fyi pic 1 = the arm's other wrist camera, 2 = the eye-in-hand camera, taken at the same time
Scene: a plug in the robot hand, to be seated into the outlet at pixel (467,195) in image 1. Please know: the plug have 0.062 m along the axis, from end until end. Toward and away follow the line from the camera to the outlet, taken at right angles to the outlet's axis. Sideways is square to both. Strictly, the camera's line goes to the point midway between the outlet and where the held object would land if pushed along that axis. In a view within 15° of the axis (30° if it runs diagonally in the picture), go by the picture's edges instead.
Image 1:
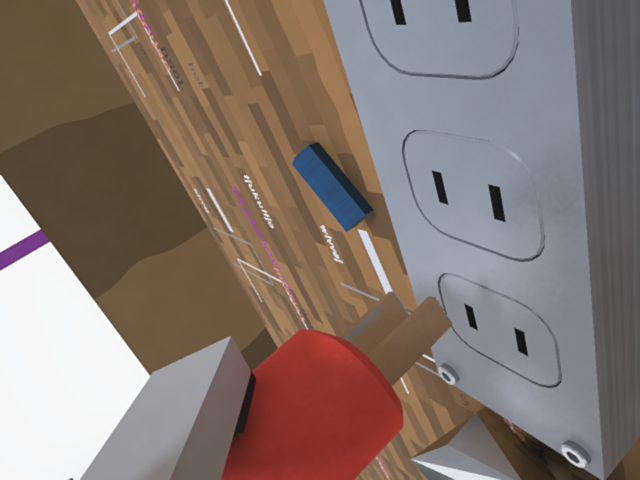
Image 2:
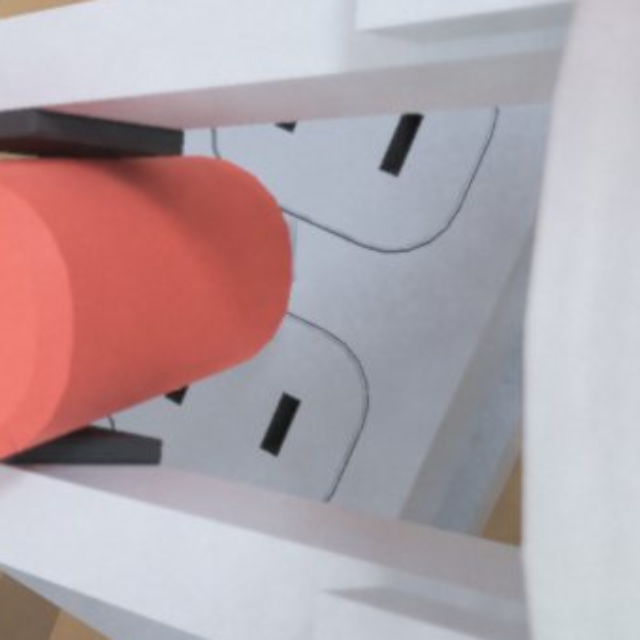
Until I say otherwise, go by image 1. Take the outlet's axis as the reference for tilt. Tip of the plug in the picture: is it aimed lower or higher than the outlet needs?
higher
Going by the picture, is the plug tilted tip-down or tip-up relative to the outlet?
tip-up
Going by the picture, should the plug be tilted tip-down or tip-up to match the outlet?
tip-down
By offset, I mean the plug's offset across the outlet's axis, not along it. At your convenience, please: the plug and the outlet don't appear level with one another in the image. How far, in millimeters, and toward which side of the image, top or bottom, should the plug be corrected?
Toward the top, 9.8 mm
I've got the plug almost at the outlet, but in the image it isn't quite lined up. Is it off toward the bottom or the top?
bottom
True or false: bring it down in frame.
False
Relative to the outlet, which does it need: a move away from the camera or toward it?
toward
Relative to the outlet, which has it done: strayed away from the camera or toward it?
away
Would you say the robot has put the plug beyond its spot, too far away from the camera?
Yes
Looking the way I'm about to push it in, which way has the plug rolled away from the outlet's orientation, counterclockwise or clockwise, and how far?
Counterclockwise, 21°.
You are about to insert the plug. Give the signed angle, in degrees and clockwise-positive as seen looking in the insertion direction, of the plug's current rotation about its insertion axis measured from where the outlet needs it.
-21°
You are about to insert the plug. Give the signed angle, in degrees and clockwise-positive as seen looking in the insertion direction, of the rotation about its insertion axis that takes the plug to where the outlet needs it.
+21°
